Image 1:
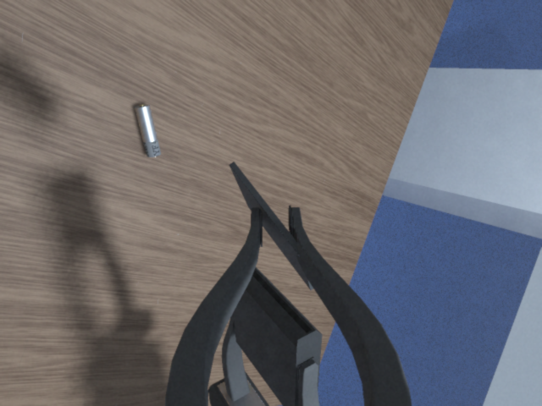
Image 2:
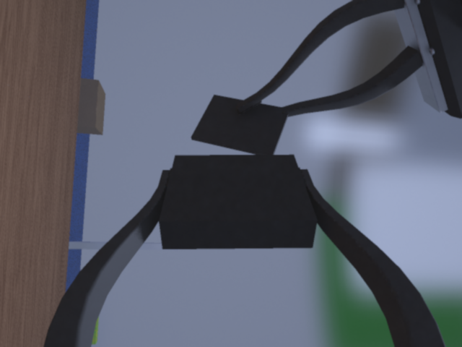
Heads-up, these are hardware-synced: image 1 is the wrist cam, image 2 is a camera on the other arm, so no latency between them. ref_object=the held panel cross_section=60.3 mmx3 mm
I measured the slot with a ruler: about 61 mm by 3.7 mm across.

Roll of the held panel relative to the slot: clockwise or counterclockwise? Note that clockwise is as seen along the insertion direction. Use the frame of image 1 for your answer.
Clockwise
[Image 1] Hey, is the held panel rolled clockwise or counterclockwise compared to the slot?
Clockwise
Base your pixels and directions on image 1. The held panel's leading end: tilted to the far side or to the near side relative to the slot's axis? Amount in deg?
Far side, 32°
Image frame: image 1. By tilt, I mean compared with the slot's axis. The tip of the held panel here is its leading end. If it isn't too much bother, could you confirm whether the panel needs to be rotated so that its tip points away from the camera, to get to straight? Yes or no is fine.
No
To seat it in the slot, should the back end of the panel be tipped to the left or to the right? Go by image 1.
right
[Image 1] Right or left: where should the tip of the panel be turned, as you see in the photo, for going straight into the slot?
left
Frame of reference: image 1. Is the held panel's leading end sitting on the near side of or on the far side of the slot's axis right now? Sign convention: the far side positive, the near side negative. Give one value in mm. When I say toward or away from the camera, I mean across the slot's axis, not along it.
4.0
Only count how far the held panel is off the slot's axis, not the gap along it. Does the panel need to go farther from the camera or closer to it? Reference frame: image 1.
Closer to the camera, by 4.0 mm.
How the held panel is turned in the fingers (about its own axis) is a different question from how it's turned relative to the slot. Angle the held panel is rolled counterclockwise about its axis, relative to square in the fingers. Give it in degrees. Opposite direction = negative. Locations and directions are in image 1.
32
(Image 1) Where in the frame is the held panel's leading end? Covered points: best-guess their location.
[279, 244]
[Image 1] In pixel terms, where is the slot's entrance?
[276, 297]
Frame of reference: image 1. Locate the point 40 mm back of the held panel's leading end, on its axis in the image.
[267, 211]
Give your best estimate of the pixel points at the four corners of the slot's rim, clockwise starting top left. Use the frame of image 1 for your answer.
[247, 269], [252, 267], [312, 330], [306, 333]
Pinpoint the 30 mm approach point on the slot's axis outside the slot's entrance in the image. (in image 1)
[276, 255]
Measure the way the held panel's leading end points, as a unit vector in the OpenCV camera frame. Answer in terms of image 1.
[0.16, 0.46, 0.87]
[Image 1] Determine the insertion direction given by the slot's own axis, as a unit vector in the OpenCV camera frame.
[0.01, 0.87, 0.50]
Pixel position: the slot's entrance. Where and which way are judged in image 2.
[235, 168]
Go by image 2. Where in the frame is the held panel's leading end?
[230, 147]
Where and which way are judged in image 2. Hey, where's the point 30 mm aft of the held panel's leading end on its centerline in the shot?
[244, 116]
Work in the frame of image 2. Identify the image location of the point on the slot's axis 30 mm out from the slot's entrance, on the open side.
[234, 145]
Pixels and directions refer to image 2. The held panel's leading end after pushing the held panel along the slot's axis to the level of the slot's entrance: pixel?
[231, 173]
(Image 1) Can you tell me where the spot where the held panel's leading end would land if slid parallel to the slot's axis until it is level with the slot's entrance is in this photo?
[279, 292]
